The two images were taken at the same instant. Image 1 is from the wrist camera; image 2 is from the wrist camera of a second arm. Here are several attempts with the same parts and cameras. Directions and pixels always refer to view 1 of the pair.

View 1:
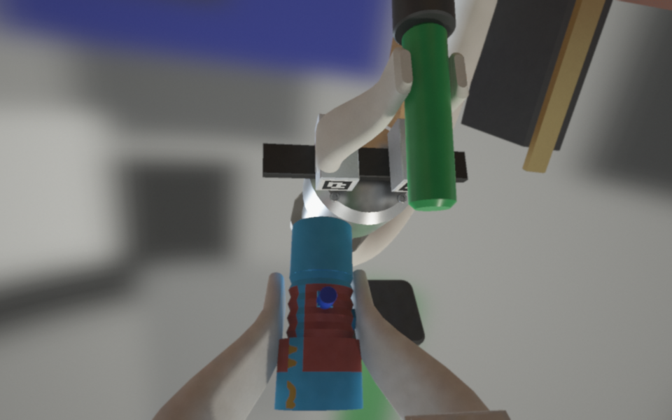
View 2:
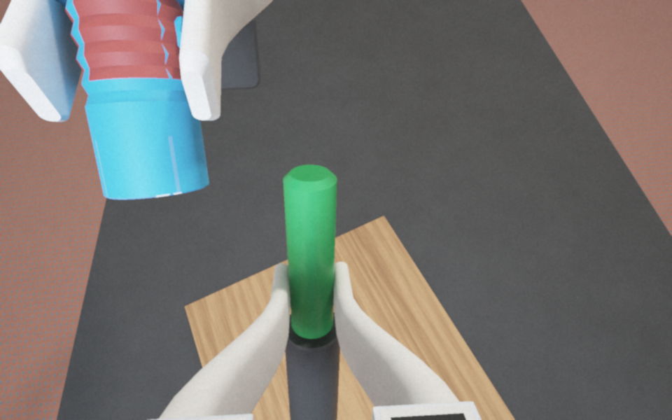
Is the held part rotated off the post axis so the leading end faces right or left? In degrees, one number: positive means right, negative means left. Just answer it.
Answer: -1
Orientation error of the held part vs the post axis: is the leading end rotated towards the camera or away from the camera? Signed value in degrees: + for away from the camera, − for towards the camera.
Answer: +18
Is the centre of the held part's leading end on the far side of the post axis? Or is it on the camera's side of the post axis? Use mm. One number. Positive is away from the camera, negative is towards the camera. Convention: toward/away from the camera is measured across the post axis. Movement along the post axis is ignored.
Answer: +7.8
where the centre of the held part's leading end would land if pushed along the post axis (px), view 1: (322, 215)

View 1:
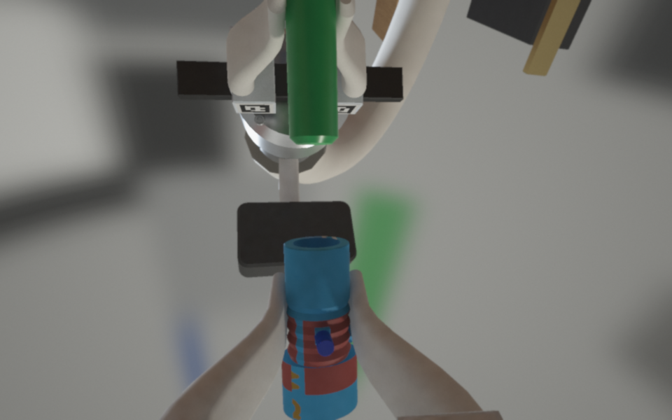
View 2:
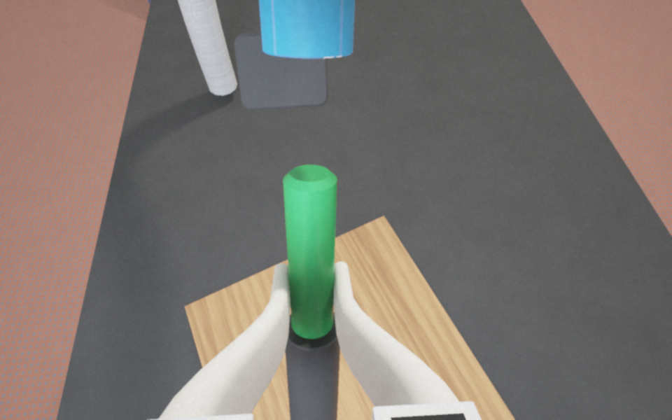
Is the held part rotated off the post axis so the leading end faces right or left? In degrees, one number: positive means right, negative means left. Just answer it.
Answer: 0
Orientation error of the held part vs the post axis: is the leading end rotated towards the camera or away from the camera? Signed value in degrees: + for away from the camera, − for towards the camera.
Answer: 0
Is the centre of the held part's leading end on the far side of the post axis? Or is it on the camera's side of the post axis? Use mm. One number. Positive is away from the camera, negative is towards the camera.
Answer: 0.0
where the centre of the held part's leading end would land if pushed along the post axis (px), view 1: (314, 144)

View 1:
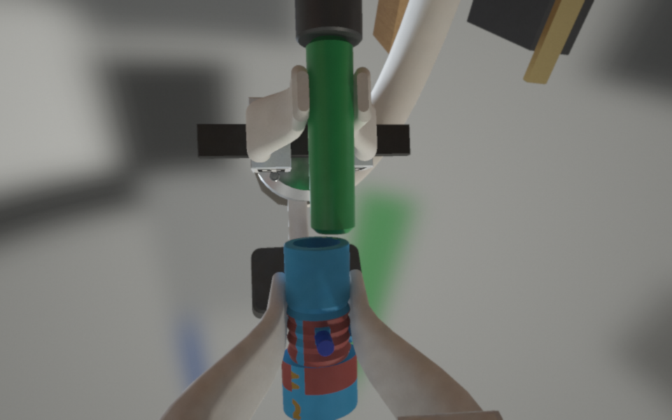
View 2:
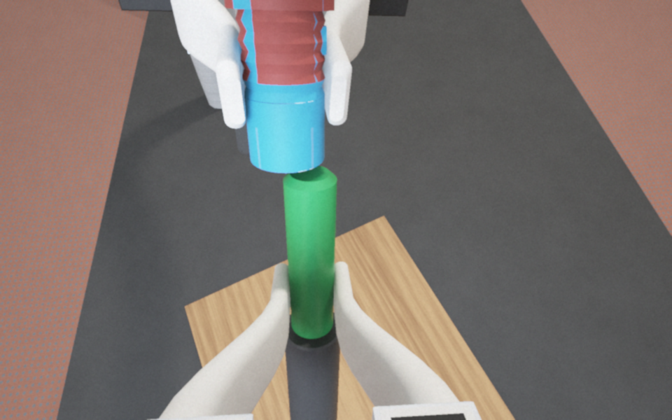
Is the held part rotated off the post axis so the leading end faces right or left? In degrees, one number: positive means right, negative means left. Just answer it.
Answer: 0
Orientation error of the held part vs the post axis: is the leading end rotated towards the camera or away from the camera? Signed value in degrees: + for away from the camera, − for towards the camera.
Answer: 0
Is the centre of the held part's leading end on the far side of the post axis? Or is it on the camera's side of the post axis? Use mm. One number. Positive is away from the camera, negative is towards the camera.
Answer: -5.6
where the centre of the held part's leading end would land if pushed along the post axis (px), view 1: (316, 235)

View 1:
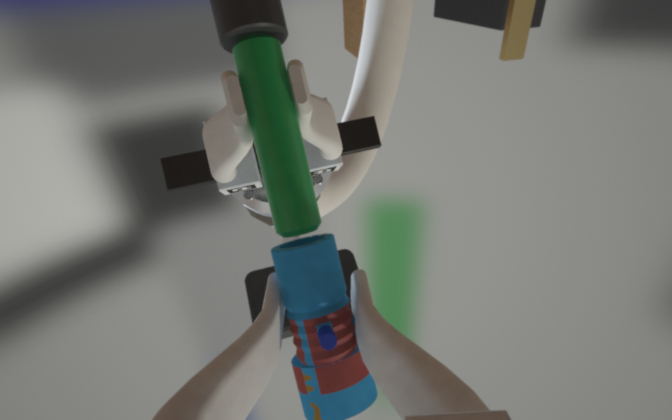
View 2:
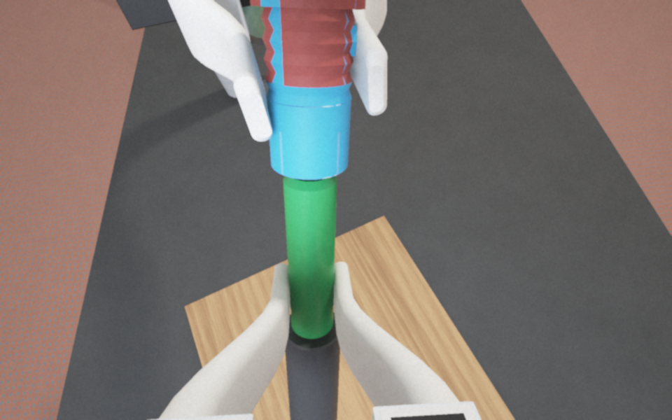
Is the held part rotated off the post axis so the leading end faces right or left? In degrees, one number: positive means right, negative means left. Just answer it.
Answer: 0
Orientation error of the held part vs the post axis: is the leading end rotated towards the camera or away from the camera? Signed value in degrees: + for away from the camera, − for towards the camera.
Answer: 0
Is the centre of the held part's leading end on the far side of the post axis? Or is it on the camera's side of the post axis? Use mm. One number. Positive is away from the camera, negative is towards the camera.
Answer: 0.0
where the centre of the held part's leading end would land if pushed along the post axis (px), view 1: (300, 233)

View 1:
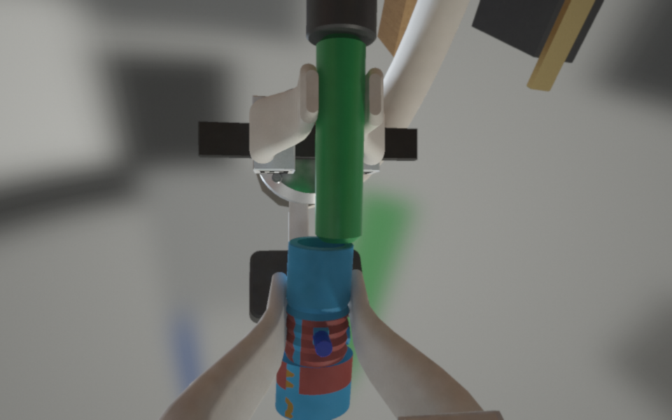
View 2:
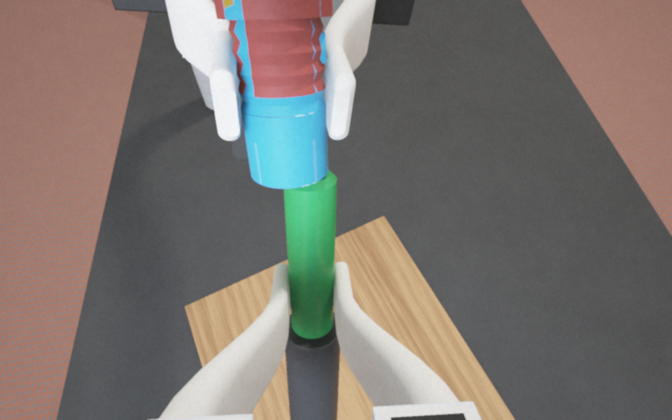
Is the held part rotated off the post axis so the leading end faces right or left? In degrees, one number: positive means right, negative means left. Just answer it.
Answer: +2
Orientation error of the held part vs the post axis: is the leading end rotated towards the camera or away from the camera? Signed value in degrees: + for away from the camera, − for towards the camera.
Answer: 0
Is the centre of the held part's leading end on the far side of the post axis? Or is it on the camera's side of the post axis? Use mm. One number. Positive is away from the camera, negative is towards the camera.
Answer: 0.0
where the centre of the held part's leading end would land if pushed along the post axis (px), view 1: (321, 239)

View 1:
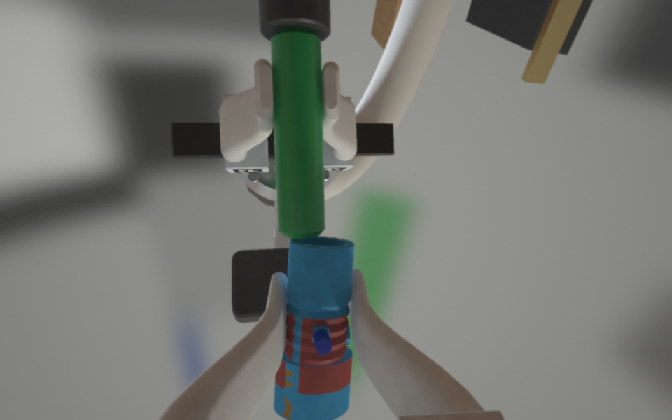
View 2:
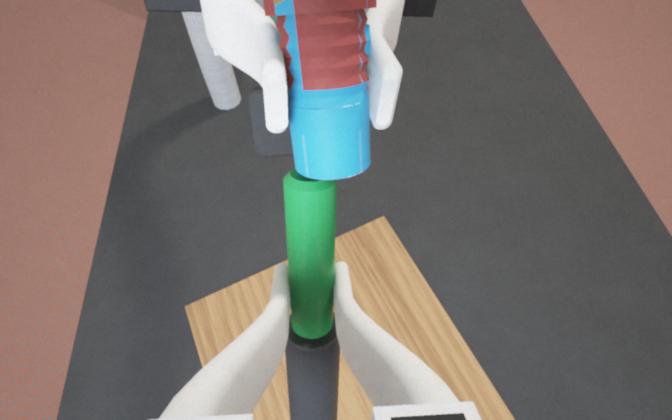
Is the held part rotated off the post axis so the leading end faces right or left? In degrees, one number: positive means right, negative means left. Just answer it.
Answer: +5
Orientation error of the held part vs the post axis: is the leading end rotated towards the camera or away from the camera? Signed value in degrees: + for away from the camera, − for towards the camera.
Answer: +1
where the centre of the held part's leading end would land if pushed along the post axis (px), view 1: (322, 234)
